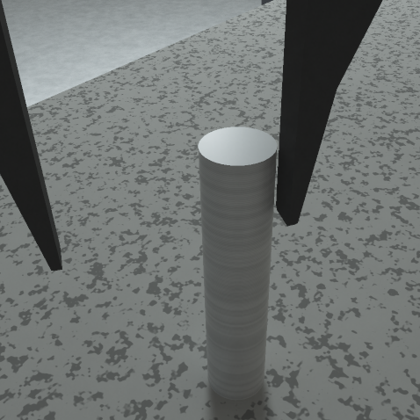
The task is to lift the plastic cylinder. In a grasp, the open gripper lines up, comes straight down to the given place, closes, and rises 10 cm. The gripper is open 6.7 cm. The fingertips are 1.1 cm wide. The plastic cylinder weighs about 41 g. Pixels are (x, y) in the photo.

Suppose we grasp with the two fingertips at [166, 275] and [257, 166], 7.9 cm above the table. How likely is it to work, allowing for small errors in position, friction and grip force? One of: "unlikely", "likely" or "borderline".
likely
